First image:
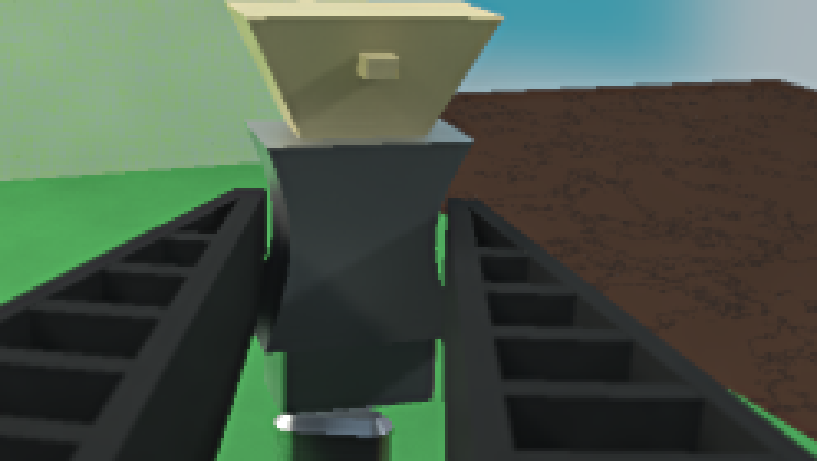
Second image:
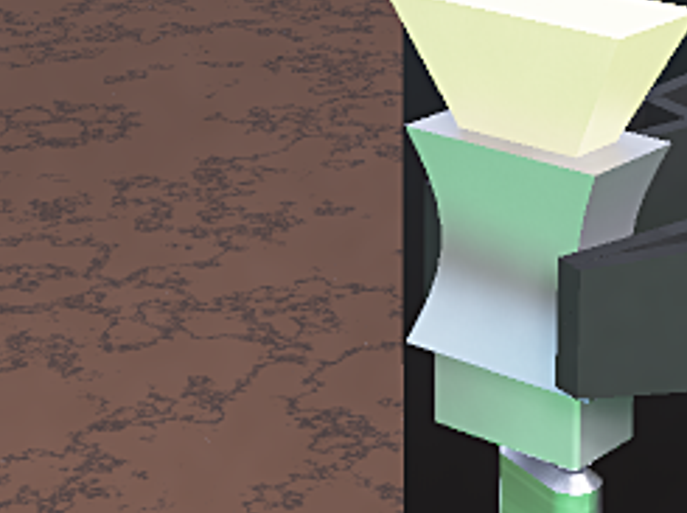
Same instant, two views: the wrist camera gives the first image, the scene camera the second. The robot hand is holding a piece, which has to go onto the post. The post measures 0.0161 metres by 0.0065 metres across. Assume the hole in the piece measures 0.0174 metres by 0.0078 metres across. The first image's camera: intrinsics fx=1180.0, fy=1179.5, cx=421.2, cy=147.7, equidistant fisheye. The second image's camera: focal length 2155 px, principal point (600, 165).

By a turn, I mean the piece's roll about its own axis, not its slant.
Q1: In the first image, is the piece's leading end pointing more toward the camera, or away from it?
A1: away
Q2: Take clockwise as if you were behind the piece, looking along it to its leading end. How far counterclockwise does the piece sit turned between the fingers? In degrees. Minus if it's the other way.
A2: 19
